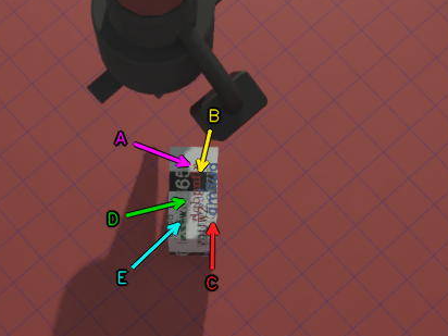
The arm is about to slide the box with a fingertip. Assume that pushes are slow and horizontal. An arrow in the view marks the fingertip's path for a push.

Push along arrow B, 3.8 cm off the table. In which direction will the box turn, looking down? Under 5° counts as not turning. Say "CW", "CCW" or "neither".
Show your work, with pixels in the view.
The push goes from (210, 131) to (200, 170).
In the view, it goes mostly down.
The center of mass is at (192, 203).
The push's line passes through the center of mass.
Pushing down, through the center of mass, slides it with almost no turn.
Answer: neither
